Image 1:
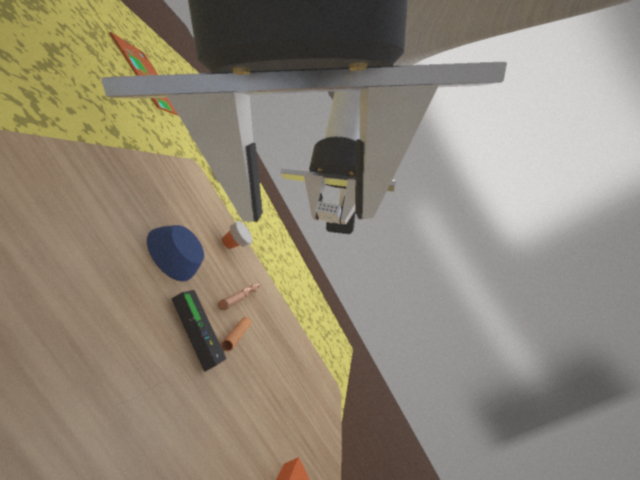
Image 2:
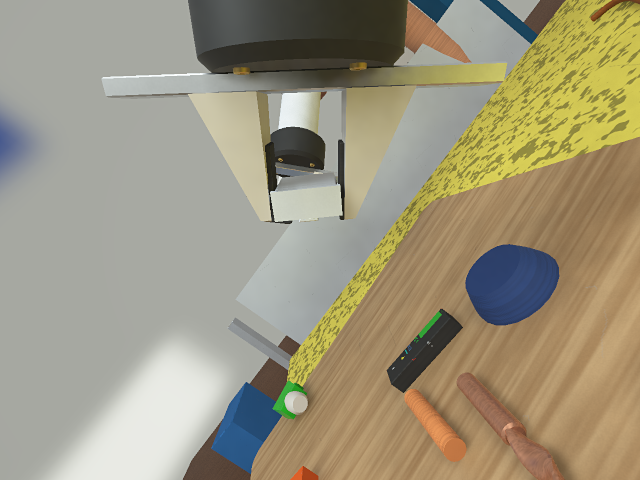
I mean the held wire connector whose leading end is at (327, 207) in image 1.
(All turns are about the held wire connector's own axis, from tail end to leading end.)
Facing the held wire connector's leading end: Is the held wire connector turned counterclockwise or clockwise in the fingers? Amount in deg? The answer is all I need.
4° clockwise
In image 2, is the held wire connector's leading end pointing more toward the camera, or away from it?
away
